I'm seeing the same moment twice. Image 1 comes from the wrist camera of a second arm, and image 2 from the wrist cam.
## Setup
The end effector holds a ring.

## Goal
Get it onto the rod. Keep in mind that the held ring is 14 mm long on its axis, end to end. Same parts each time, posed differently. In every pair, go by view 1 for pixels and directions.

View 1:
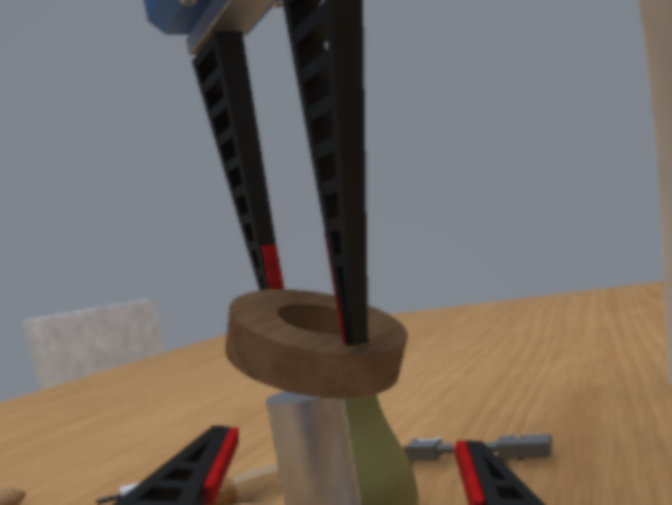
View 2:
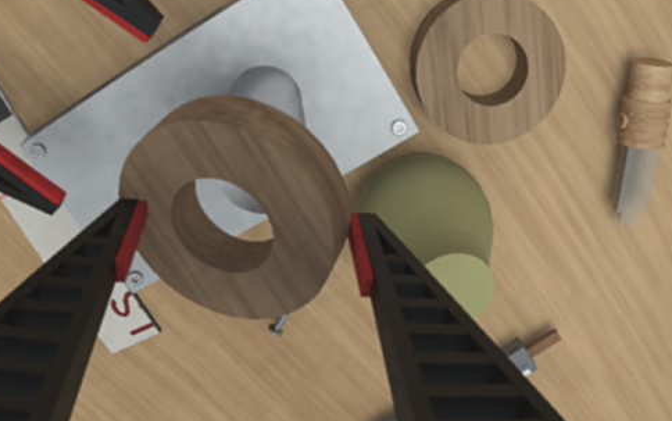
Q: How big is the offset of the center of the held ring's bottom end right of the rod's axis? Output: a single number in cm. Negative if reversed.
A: +0.5

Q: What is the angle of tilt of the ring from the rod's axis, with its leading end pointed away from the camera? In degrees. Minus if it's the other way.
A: +16

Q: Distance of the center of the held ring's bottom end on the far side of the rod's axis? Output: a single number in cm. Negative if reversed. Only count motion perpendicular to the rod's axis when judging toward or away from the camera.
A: -0.3
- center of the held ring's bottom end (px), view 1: (313, 359)
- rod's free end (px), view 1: (304, 393)
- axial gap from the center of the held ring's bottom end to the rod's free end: 1.1 cm

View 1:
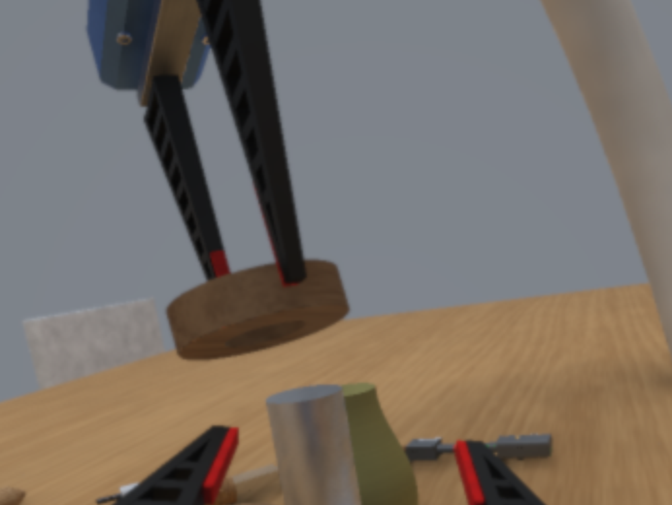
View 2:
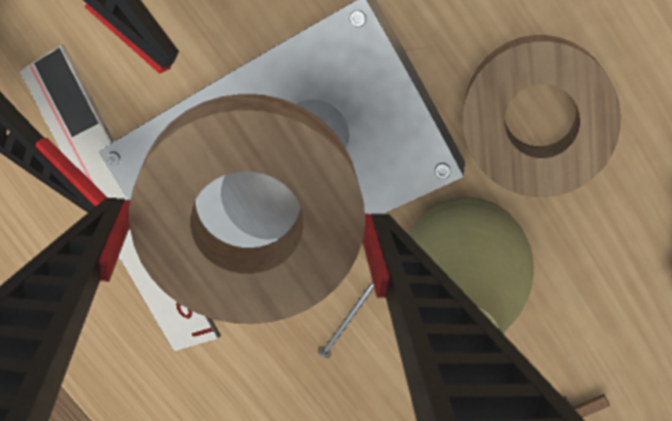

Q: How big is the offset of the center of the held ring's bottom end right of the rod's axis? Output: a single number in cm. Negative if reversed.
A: -0.9

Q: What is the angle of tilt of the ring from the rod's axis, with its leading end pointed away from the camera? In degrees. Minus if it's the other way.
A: -16

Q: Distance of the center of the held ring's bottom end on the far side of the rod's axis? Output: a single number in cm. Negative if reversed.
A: -0.1
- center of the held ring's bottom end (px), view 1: (266, 334)
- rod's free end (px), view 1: (304, 393)
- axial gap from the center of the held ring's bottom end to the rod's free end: 2.1 cm

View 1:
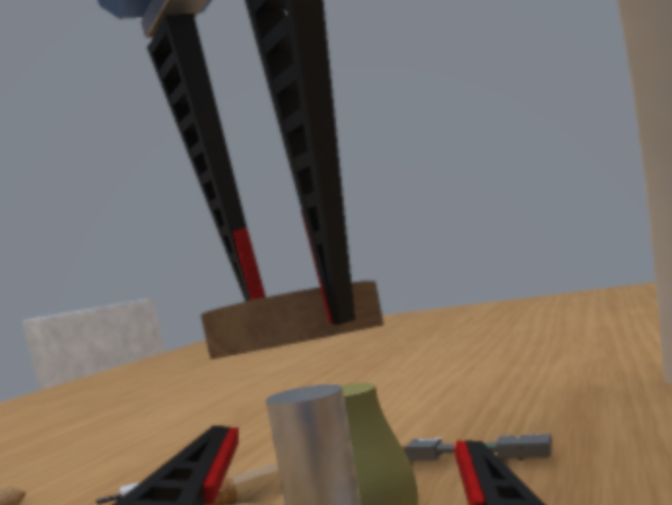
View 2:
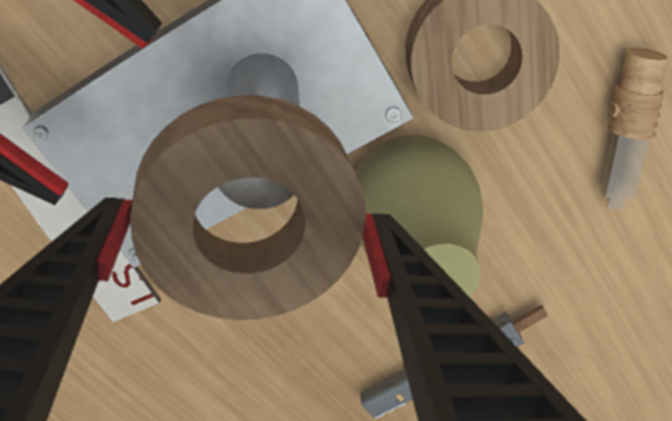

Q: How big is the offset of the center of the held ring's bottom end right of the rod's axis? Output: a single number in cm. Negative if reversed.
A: +0.1

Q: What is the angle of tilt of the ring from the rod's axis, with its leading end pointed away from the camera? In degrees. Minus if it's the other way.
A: -6

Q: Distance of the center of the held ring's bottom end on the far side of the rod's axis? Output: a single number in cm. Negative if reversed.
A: -0.3
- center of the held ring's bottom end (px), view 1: (298, 342)
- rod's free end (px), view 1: (304, 393)
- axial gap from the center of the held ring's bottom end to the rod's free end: 1.7 cm

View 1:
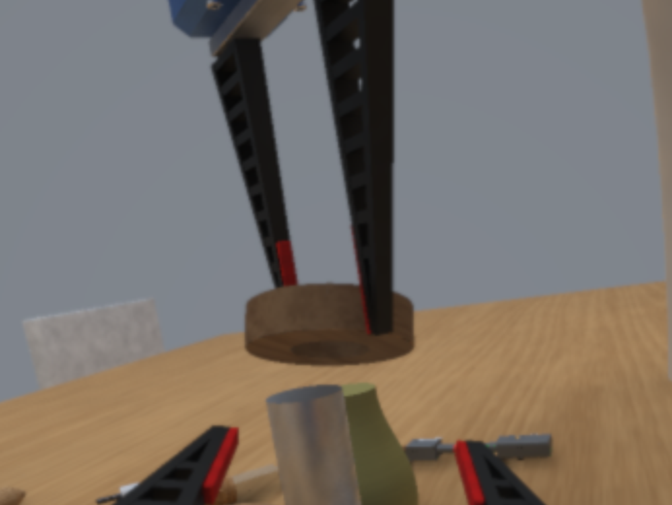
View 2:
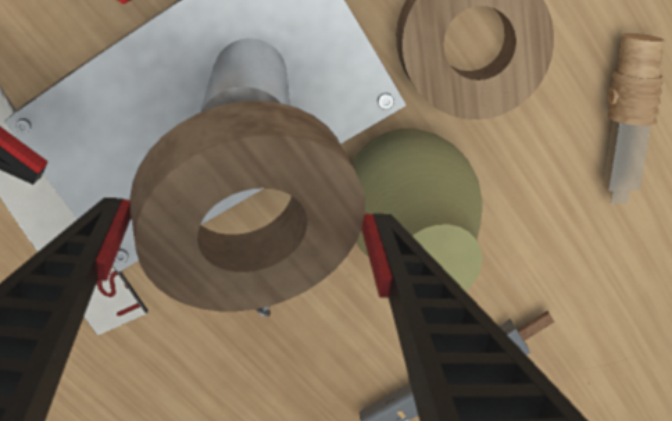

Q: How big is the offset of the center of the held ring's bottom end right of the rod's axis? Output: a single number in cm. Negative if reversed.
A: +1.1

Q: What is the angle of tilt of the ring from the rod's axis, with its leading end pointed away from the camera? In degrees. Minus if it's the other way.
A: -20

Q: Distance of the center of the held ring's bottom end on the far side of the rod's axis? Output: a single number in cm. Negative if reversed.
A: +0.5
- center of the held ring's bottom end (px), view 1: (330, 350)
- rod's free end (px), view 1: (304, 393)
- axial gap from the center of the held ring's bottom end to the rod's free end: 1.2 cm

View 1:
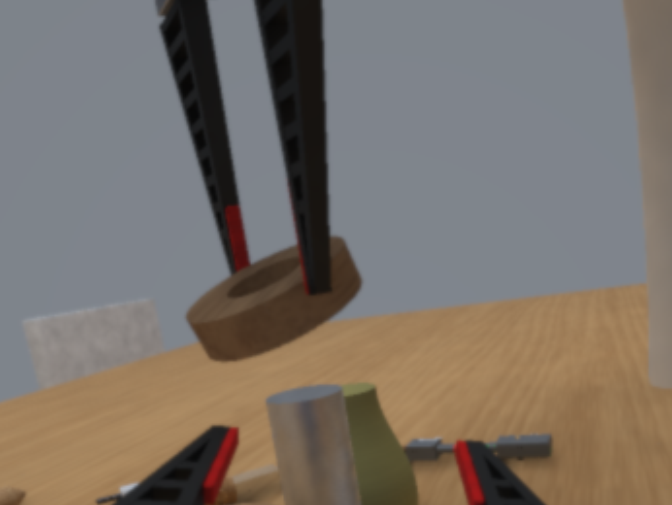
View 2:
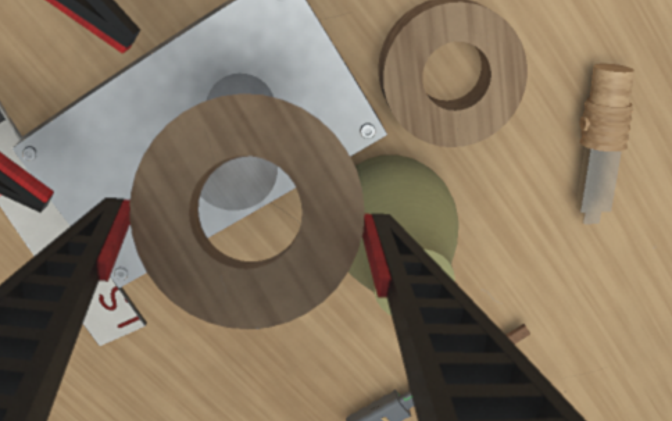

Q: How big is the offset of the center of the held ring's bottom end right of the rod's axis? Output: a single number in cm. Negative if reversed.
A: -0.2

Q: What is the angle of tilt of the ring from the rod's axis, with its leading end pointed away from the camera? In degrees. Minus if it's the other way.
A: +13

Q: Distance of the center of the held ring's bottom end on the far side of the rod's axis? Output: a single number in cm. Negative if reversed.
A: +0.5
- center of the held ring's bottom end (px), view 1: (284, 315)
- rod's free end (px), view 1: (304, 393)
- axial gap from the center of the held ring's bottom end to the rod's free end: 2.6 cm

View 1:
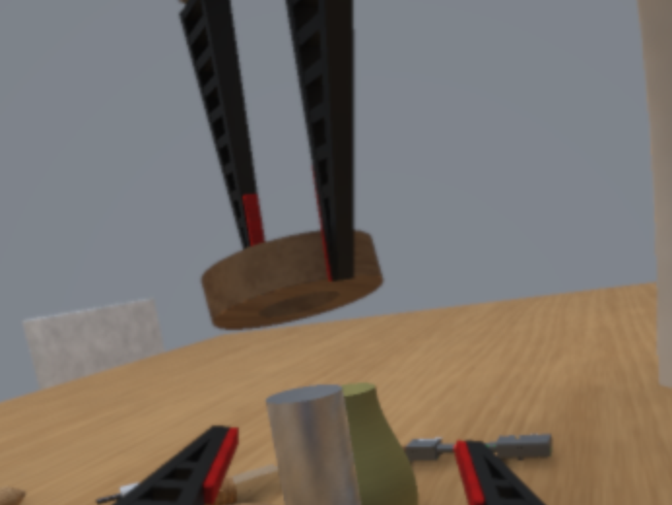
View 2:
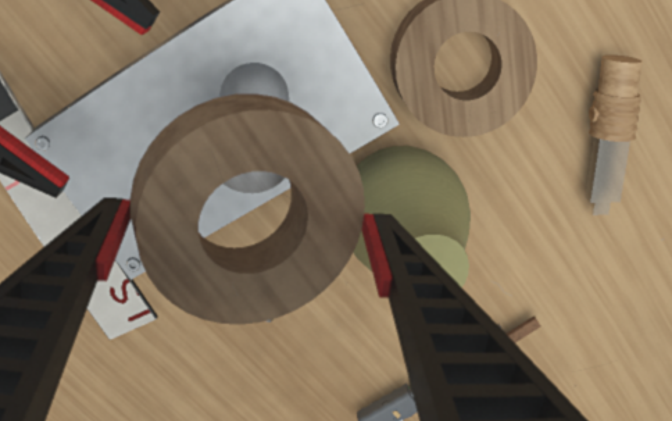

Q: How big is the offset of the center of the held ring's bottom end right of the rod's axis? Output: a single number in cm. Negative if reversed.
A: +0.3

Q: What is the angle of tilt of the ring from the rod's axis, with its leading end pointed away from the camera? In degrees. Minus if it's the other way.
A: -14

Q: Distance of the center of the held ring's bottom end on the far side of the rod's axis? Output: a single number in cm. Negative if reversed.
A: -0.1
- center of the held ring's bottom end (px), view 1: (299, 304)
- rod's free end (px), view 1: (304, 393)
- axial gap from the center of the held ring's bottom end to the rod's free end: 2.9 cm
